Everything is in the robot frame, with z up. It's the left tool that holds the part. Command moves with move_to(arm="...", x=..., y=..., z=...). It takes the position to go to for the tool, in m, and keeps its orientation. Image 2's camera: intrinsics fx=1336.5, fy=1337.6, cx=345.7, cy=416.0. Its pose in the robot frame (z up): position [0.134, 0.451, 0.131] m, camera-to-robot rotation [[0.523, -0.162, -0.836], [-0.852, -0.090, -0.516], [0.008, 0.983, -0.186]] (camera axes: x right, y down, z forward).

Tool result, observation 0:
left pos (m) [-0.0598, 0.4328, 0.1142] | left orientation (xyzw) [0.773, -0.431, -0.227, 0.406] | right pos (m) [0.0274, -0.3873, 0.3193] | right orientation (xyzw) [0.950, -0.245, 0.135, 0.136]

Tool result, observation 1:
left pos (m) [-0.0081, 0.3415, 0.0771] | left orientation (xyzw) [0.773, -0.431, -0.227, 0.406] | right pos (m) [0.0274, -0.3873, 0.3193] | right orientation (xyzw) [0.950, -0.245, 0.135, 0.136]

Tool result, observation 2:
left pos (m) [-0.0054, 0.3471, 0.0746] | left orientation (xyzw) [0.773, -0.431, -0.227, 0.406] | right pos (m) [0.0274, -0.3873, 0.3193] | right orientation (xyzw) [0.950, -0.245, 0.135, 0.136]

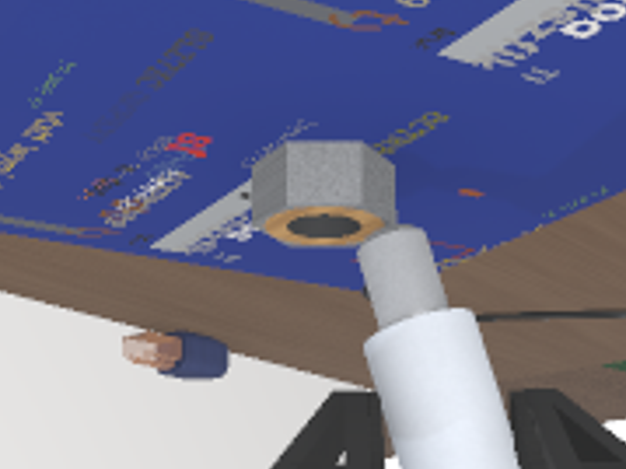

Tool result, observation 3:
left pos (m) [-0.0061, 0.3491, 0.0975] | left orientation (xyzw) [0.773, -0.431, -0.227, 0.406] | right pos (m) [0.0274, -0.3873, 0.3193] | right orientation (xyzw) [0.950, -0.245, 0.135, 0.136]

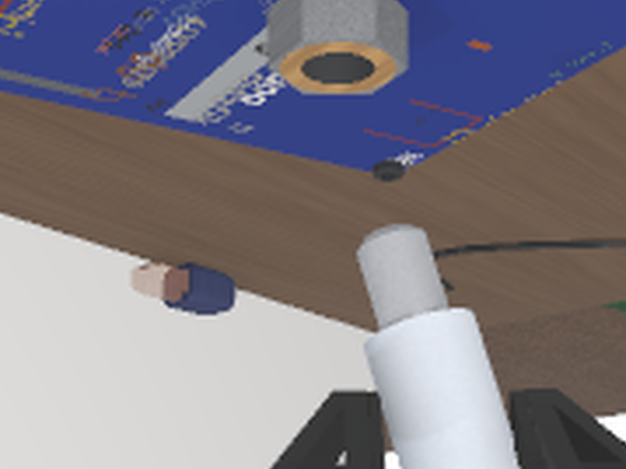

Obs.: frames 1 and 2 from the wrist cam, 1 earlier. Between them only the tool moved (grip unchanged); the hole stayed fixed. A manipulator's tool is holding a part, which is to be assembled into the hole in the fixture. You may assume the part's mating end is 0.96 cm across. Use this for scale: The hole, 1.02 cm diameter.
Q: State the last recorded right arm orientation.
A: [0.950, -0.245, 0.135, 0.136]
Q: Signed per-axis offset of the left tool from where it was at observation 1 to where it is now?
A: [0.0020, 0.0076, 0.0204]
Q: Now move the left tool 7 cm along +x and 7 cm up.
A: move_to(arm="left", x=0.0639, y=0.3491, z=0.1675)
